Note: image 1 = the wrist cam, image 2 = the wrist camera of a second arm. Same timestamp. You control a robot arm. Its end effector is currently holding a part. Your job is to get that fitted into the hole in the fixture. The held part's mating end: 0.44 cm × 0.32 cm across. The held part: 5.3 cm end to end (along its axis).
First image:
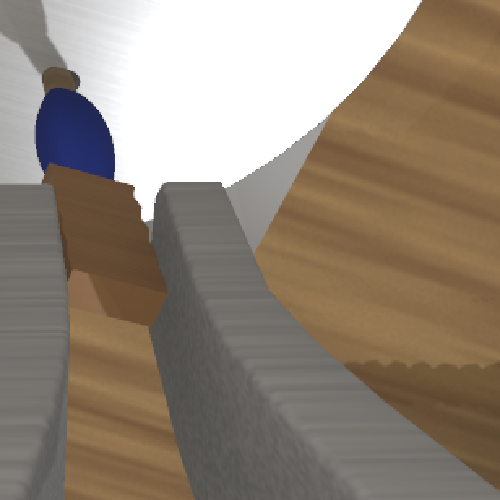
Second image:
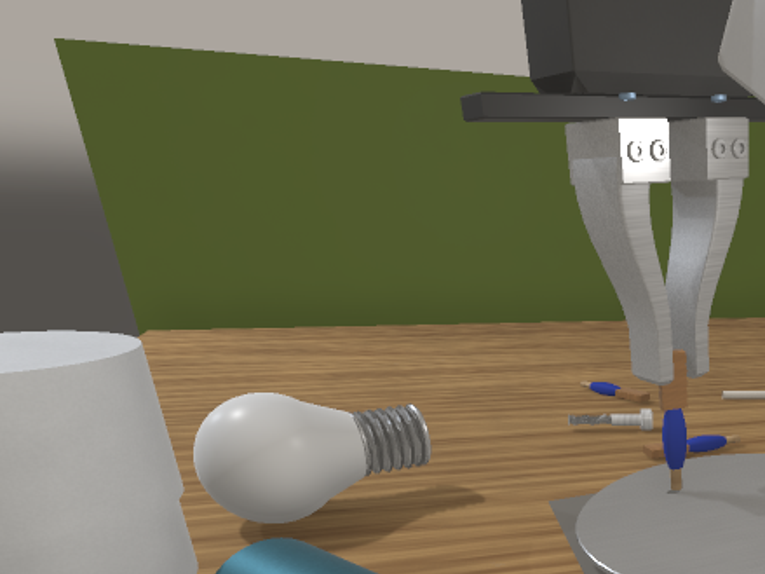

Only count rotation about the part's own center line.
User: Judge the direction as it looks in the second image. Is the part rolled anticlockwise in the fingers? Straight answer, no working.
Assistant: no

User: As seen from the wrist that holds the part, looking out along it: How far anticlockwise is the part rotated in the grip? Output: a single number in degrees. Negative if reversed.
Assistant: -18.2

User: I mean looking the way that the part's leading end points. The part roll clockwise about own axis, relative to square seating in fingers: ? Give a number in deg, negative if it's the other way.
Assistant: 18.2
